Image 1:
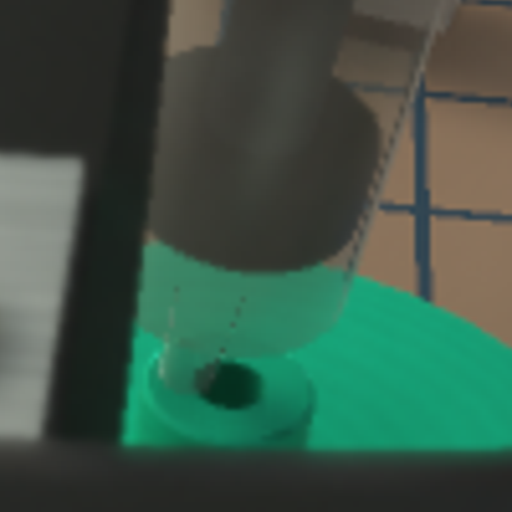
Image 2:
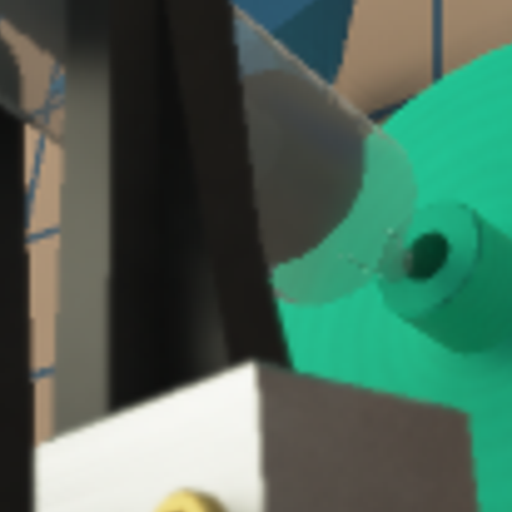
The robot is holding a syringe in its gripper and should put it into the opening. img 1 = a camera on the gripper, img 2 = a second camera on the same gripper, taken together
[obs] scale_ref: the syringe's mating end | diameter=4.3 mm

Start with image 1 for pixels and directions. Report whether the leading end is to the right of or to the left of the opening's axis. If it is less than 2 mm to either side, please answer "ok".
Left

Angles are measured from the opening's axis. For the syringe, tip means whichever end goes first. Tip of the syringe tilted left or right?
Left

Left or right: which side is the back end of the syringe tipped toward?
Right

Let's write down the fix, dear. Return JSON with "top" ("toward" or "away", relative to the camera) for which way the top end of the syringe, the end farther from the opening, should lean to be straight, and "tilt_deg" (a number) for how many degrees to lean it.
{"top": "away", "tilt_deg": 4}

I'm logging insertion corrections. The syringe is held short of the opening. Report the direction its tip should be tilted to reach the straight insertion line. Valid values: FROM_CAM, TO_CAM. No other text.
TO_CAM
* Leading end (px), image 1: (185, 376)
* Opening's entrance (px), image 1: (229, 384)
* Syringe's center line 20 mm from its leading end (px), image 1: (246, 166)
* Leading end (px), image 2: (396, 265)
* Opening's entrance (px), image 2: (425, 256)
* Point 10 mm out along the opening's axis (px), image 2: (358, 207)
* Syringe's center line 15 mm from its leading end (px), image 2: (305, 197)
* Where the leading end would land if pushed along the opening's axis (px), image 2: (398, 266)
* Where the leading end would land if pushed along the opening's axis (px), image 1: (184, 380)

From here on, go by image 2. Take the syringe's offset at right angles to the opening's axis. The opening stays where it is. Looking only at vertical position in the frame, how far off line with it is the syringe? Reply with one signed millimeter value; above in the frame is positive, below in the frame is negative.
-2.1 mm

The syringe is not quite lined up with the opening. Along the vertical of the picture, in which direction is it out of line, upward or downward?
Downward
